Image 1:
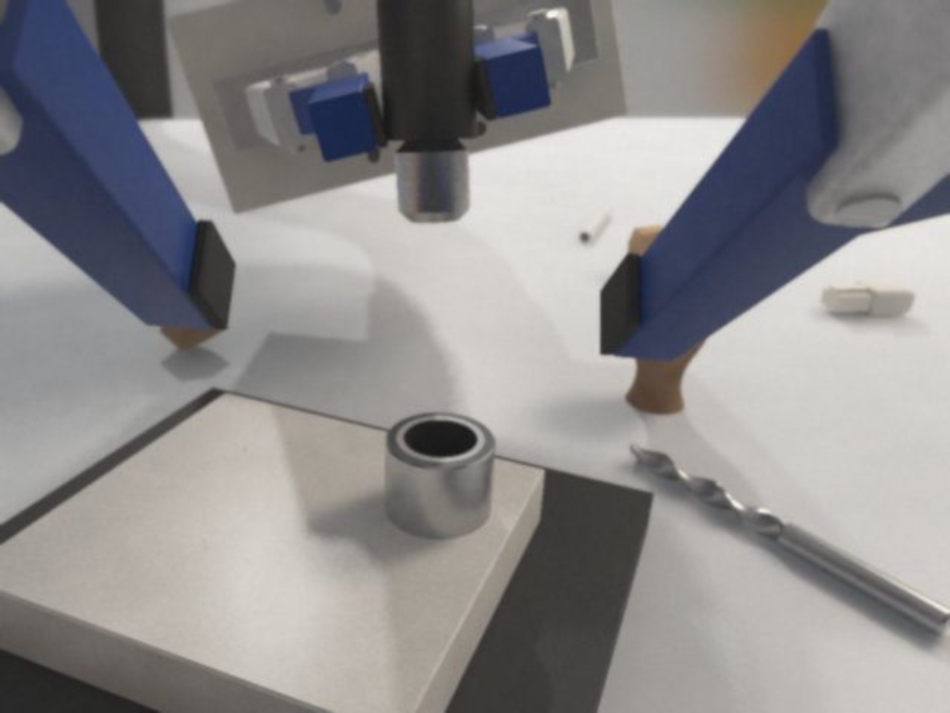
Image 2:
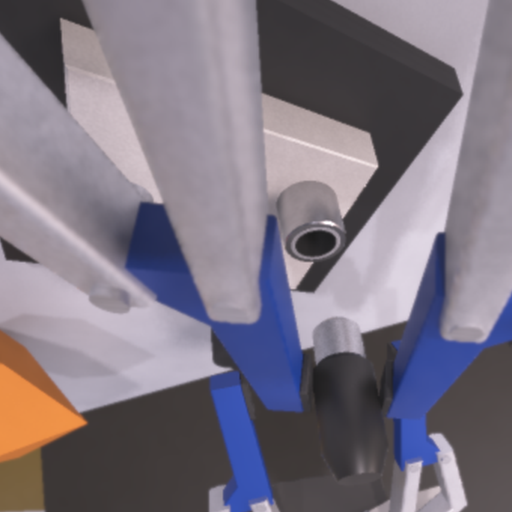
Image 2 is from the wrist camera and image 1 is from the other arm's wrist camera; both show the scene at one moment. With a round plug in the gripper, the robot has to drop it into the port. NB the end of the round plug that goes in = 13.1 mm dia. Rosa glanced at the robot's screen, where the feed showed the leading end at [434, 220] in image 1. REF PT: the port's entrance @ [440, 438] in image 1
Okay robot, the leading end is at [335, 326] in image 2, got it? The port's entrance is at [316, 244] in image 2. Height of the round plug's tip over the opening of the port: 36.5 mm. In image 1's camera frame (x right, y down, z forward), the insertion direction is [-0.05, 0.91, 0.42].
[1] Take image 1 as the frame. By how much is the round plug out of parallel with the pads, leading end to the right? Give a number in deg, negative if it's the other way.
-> -12
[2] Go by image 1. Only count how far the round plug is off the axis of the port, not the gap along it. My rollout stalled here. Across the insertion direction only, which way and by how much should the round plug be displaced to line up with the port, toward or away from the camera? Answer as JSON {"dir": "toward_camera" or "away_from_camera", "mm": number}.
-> {"dir": "toward_camera", "mm": 14.7}
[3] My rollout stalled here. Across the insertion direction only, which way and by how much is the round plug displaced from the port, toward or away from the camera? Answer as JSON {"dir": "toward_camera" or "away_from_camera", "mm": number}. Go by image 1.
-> {"dir": "away_from_camera", "mm": 14.7}
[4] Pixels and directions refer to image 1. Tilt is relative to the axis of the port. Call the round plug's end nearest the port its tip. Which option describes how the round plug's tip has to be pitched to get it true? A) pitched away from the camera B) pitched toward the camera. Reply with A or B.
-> A
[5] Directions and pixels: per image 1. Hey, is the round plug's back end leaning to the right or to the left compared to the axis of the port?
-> Left
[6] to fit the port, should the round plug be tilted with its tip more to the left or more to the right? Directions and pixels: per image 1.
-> left
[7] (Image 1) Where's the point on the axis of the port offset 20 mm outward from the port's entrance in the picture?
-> [444, 337]
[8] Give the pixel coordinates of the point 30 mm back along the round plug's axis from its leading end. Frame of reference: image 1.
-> [426, 41]
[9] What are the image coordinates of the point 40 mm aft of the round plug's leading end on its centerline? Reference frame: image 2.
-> [358, 467]
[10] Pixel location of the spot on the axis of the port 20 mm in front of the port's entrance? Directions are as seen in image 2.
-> [328, 299]
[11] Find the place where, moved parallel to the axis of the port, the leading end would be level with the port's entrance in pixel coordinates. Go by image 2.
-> [309, 212]
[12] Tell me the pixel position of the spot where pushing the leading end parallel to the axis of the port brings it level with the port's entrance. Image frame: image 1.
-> [429, 399]
